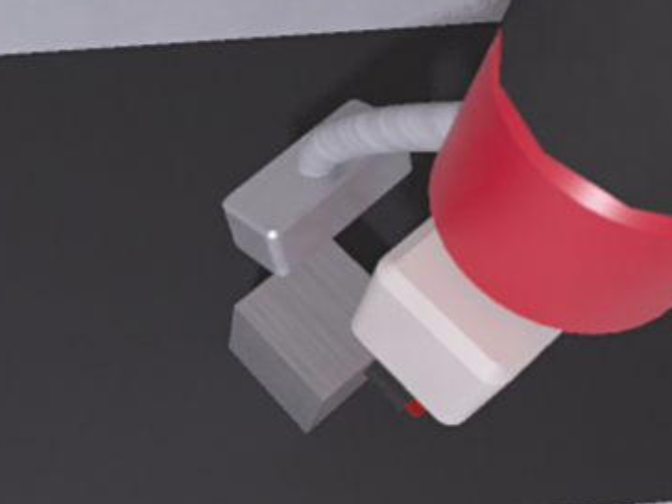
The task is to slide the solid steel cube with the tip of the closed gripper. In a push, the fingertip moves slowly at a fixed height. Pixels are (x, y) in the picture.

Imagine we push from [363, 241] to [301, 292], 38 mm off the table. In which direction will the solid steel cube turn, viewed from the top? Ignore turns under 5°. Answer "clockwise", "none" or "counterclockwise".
counterclockwise
